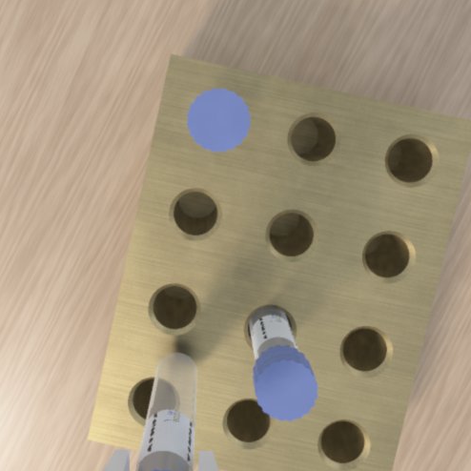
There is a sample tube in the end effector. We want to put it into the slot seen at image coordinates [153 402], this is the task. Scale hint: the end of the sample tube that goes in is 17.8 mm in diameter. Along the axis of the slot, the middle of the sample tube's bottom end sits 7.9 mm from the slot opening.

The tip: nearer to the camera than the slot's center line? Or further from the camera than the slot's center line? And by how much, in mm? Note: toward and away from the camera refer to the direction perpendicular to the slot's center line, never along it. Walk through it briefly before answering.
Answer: Tip at [177, 371], slot at [153, 402]
Gap along the axis ≈ 7.9 mm
Pushed straight in, it lands at [178, 362]
Its miss has a component of 44.1 px nearer to the camera
Scale that way ≈ 2.16 px/mm
Offset = 44.1 / 2.16 = 20.4 mm
So: nearer, 20.4 mm
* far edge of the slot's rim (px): [150, 423]
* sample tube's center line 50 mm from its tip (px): [166, 453]
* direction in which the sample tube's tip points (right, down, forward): [0.01, -0.03, 1.00]
